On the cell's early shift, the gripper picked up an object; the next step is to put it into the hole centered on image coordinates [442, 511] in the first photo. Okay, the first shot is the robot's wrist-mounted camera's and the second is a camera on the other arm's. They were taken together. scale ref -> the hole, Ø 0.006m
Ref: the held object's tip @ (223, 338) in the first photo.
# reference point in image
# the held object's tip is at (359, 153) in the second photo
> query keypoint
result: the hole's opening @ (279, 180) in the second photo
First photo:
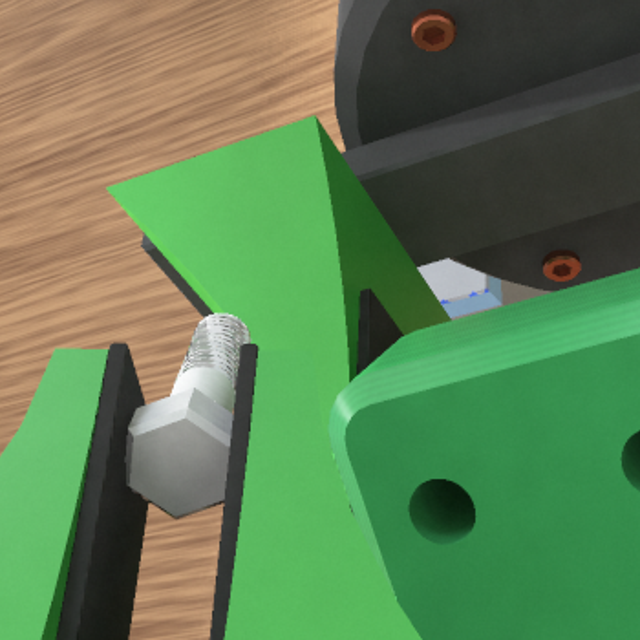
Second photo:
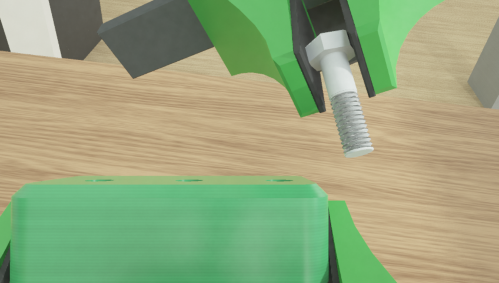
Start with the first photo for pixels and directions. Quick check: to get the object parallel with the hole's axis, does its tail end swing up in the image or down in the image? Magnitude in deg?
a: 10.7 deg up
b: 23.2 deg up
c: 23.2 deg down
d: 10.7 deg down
a
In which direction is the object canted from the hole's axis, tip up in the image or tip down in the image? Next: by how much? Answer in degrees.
up, 10.7 deg
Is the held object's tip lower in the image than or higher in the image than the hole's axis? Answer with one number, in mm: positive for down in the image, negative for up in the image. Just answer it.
-15.7
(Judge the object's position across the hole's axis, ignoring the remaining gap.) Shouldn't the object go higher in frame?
No
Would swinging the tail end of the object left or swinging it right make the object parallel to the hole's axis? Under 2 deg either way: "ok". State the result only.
left
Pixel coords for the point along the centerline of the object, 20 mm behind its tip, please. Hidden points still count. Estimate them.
(183, 460)
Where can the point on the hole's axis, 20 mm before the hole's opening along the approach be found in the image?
(375, 614)
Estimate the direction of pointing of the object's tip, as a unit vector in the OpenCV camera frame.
[0.01, -0.32, 0.95]
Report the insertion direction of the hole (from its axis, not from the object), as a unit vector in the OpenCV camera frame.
[0.28, -0.13, 0.95]
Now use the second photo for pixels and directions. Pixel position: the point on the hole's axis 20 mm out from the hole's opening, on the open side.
(279, 87)
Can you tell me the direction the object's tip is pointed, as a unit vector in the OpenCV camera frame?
[0.19, 0.94, -0.29]
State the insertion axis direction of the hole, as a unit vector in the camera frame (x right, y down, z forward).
[0.00, 1.00, -0.03]
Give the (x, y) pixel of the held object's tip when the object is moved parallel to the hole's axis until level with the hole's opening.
(359, 189)
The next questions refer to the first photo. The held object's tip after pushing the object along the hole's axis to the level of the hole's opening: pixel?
(249, 322)
